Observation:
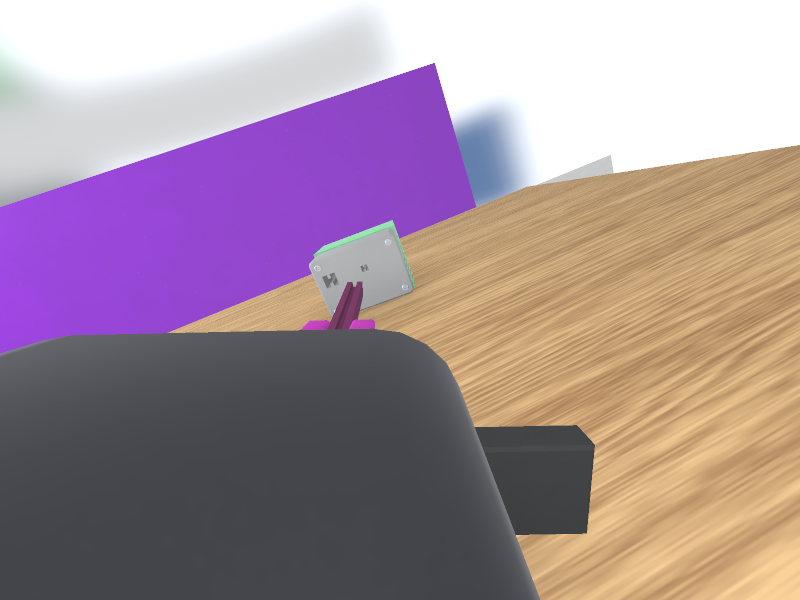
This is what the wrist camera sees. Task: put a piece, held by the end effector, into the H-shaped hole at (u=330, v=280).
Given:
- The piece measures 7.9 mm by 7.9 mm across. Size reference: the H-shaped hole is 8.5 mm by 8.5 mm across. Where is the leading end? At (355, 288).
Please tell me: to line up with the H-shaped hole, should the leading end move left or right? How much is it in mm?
Left, 19.6 mm
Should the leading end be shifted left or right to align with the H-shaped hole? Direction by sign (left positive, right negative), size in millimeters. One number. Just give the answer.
19.6
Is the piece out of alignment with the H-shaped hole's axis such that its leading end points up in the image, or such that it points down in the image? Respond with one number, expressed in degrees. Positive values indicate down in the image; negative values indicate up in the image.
0
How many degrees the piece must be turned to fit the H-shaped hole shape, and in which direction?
19° counterclockwise
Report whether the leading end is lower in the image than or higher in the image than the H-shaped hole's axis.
Higher
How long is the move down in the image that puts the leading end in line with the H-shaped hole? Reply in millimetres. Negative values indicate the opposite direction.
5.4
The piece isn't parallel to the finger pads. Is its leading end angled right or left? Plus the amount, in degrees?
Left, 2 degrees
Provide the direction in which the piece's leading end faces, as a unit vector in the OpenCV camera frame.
[-0.03, -0.30, 0.95]
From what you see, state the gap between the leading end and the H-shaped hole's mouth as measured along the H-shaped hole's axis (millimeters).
40.1 mm
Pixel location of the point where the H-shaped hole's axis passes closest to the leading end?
(319, 298)
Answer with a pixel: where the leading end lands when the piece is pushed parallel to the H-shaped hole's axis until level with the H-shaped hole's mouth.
(360, 272)
